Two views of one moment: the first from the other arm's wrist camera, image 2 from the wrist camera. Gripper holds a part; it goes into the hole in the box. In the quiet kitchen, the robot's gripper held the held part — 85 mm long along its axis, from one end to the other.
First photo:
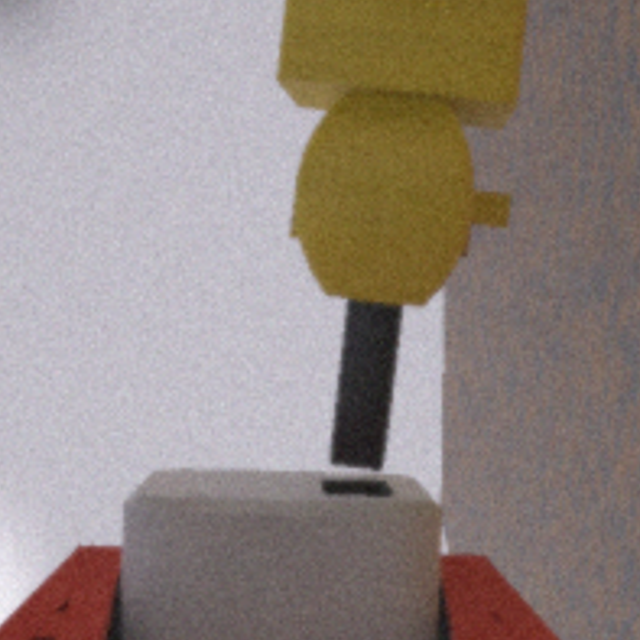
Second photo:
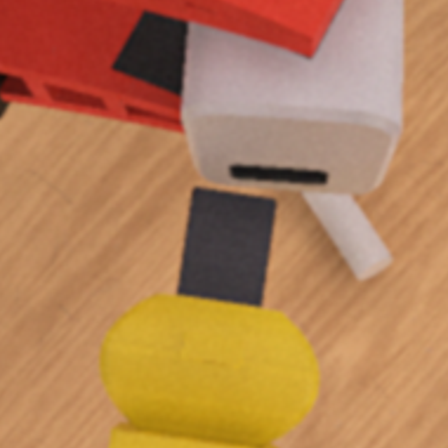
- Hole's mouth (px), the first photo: (356, 487)
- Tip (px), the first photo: (358, 458)
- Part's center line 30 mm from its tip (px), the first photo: (401, 76)
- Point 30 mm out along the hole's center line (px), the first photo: (365, 123)
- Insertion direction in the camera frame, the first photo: [-0.02, 0.99, 0.10]
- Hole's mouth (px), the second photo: (278, 174)
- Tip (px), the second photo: (234, 195)
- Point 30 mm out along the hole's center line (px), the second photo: (259, 438)
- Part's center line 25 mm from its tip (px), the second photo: (202, 413)
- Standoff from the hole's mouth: 2.9 mm
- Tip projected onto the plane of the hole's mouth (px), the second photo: (236, 171)
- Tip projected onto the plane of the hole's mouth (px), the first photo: (357, 494)

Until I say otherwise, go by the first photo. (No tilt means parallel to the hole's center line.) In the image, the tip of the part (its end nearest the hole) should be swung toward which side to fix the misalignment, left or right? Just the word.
right

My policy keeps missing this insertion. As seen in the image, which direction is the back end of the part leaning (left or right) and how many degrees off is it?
Right, 5 degrees

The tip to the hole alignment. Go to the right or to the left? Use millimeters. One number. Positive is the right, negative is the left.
-0.1

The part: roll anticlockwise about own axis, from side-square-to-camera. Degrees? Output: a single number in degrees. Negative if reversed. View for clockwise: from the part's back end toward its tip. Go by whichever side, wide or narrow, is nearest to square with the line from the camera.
-2

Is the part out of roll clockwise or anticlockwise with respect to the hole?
Clockwise

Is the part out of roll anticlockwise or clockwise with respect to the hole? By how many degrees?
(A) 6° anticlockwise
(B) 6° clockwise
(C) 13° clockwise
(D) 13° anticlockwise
B

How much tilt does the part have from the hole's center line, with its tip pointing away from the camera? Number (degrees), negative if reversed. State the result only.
4

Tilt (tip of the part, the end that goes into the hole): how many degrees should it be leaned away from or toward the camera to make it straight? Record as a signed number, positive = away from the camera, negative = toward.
-4°

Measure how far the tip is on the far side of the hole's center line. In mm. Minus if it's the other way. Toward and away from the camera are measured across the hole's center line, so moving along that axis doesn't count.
-4.8

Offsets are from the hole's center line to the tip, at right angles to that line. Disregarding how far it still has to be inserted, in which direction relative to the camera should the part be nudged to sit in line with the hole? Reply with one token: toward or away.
away

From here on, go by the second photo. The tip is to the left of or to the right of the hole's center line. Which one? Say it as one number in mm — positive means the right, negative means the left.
-4.8

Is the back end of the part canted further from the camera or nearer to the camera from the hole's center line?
Further

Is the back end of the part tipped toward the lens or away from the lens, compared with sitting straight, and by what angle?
Away from the lens, 5°
